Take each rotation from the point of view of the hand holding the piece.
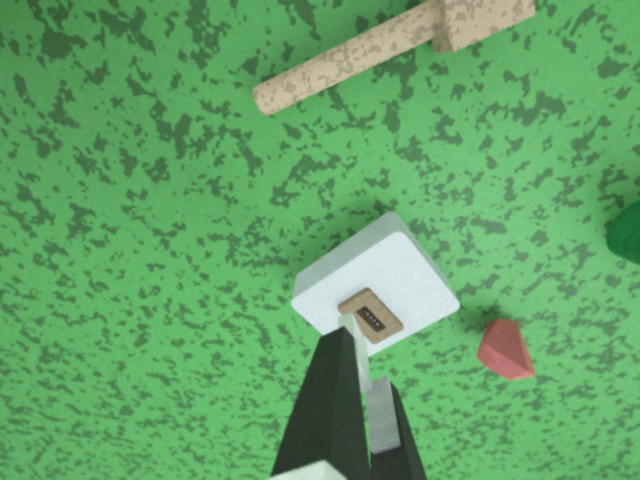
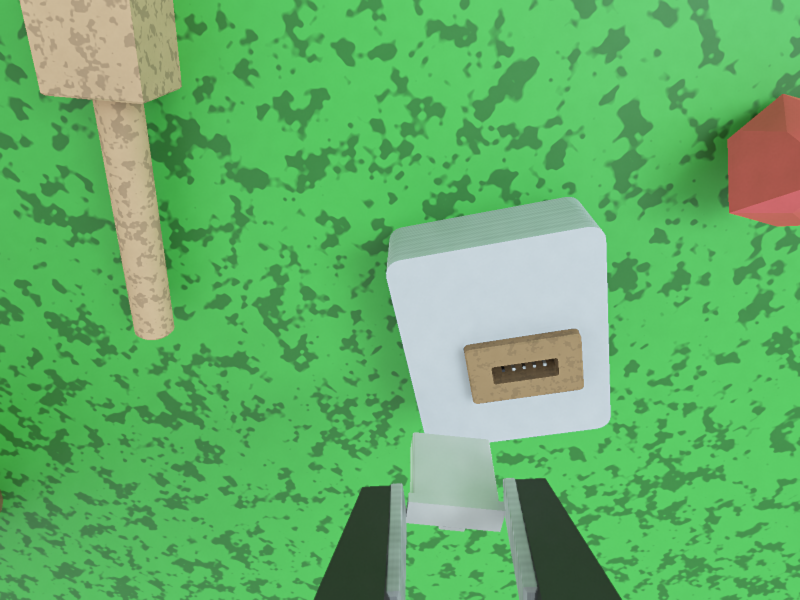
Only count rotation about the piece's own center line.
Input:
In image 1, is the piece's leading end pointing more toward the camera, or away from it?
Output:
Away
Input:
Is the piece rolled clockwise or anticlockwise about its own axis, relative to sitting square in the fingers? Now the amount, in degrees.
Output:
Clockwise, 12 degrees
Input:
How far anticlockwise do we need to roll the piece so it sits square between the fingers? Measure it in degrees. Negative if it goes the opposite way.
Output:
12
